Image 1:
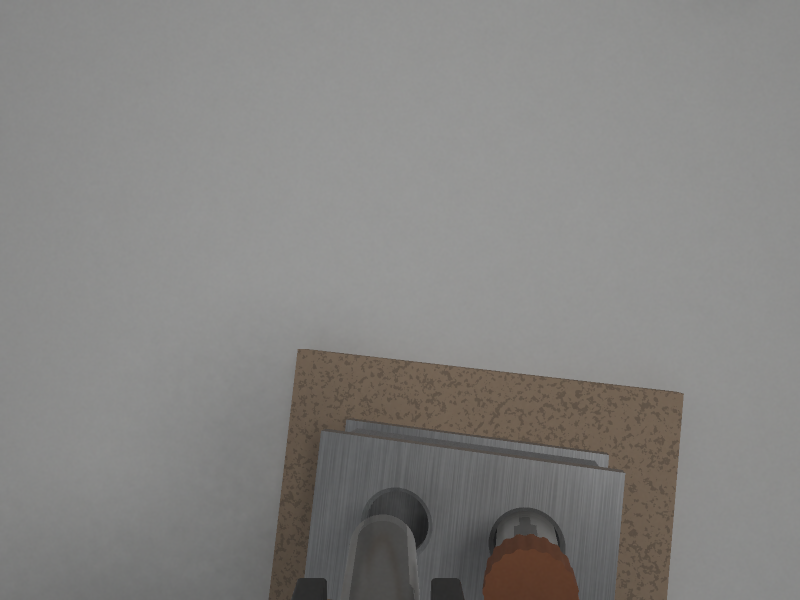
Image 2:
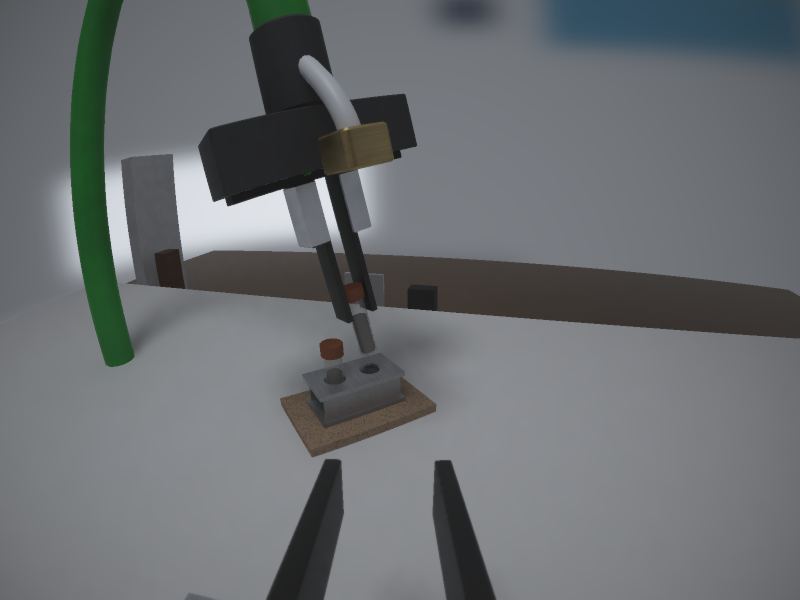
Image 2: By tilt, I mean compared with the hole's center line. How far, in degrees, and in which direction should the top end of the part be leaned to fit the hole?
12° to the right
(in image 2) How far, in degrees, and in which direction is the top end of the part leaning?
12° to the left
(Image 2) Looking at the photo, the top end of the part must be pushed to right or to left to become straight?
right
